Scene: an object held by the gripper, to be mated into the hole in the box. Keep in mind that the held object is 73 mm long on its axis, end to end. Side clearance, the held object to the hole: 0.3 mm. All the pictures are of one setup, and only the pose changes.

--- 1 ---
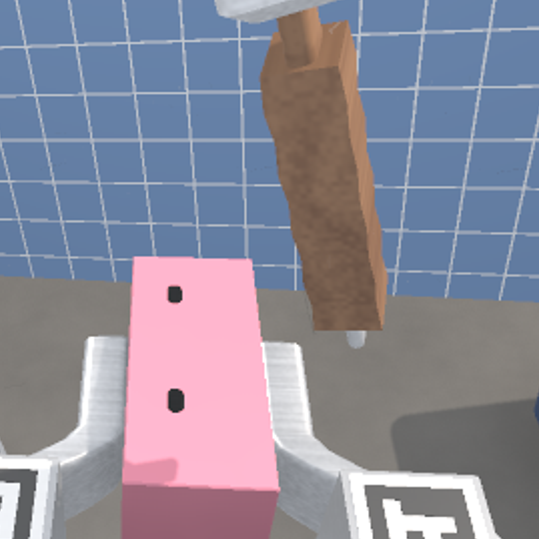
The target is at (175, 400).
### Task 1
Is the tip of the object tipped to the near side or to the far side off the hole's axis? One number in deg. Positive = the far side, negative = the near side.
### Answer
+5

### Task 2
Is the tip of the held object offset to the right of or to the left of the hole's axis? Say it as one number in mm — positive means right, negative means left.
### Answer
+20.3
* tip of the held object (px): (357, 336)
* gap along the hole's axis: 17.8 mm

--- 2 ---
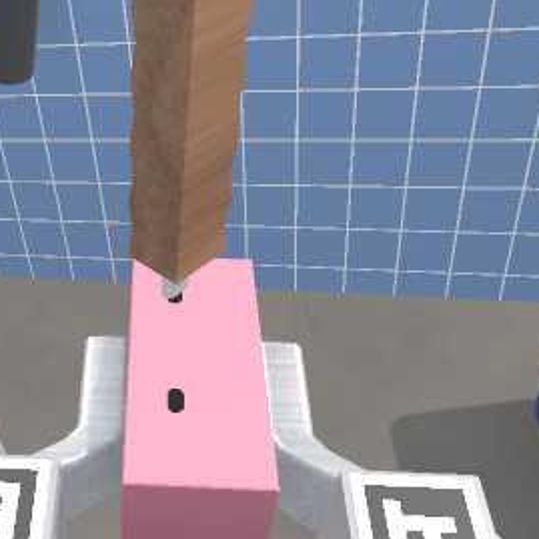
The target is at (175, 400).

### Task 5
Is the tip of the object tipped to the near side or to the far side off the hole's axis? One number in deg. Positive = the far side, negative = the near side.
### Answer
0

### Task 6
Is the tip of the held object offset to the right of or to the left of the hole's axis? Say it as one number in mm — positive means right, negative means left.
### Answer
-1.1
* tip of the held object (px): (174, 289)
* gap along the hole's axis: 21.9 mm

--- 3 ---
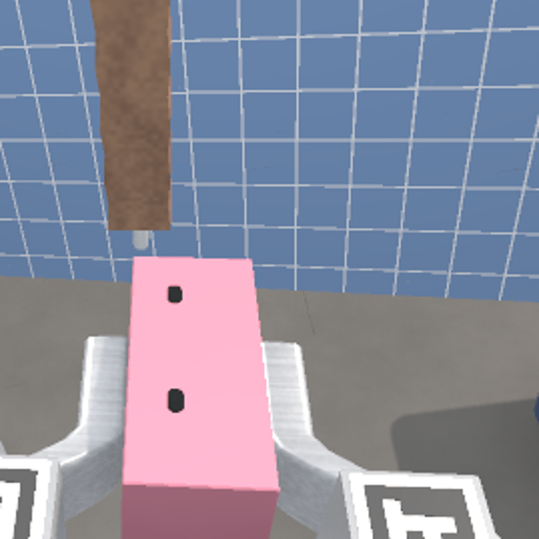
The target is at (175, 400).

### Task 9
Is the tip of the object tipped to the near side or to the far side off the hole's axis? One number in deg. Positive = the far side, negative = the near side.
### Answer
+7

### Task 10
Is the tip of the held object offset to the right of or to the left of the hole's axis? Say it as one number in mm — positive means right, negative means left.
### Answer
-5.3
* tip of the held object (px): (141, 239)
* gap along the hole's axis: 23.1 mm

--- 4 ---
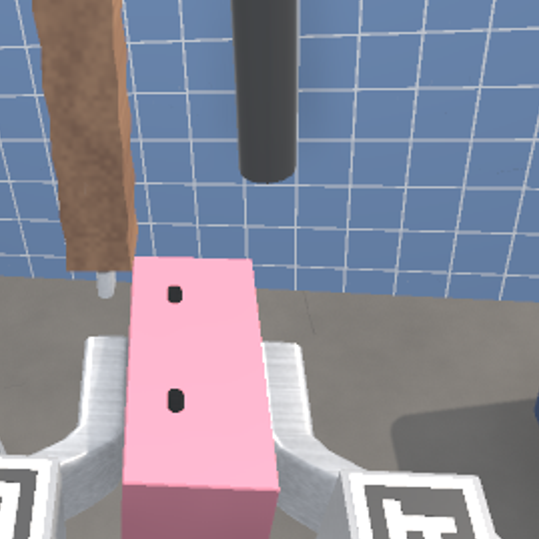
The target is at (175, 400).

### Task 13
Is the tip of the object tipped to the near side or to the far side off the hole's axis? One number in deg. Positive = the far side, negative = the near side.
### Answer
-4

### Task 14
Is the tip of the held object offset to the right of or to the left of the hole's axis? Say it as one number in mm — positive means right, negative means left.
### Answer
-8.9
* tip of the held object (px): (107, 288)
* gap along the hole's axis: 22.1 mm

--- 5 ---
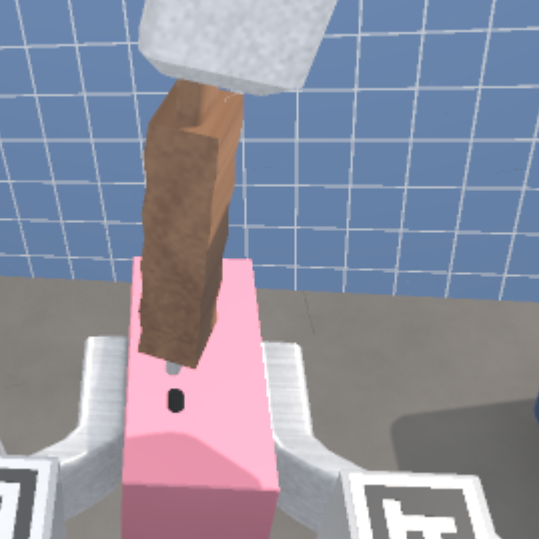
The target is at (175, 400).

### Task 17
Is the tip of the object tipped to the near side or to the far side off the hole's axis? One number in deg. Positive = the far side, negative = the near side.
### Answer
+4

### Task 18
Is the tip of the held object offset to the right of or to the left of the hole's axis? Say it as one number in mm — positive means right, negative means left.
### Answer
-0.3
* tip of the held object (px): (175, 364)
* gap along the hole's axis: 10.3 mm

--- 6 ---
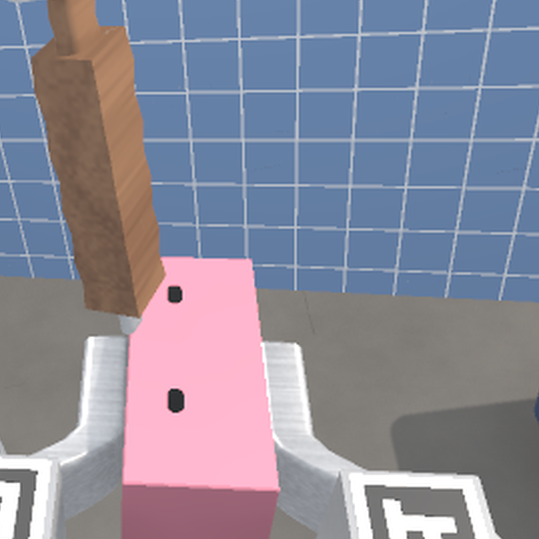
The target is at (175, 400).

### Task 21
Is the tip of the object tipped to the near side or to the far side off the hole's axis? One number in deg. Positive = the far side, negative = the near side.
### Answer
-2

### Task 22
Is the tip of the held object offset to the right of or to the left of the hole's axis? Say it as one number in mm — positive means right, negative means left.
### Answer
-6.0
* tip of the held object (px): (132, 325)
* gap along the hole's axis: 13.4 mm

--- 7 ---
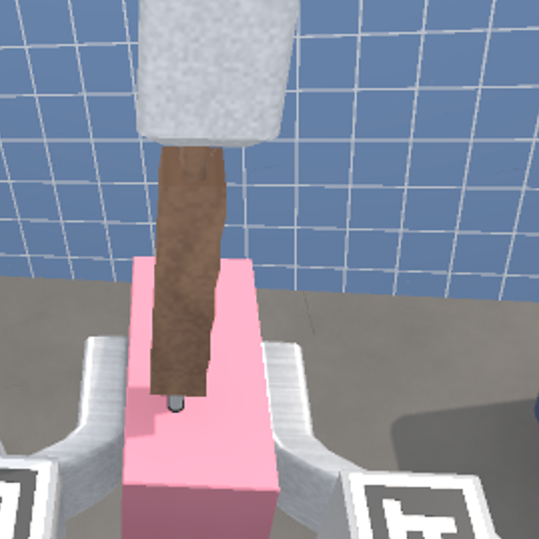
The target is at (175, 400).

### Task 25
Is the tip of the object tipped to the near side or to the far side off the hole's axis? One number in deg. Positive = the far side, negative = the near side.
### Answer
0

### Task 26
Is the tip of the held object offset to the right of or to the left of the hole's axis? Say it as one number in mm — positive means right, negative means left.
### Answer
0.0
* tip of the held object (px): (175, 399)
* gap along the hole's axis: 0.1 mm

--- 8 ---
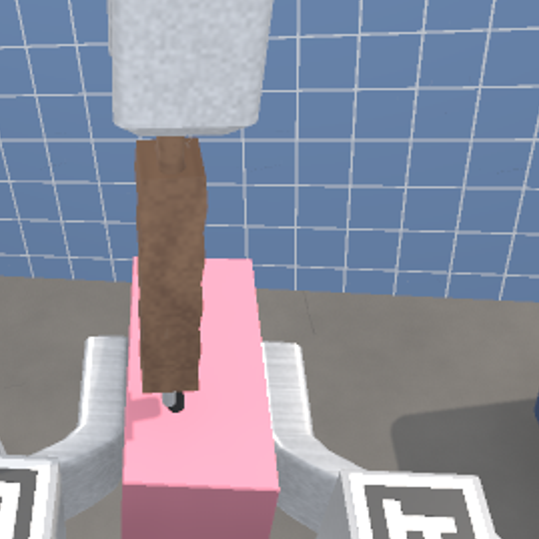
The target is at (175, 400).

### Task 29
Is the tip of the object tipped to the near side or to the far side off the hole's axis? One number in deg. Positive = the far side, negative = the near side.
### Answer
0

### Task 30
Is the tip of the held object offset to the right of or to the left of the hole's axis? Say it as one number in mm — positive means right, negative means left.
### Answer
-1.0
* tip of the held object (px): (168, 396)
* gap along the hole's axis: 1.5 mm
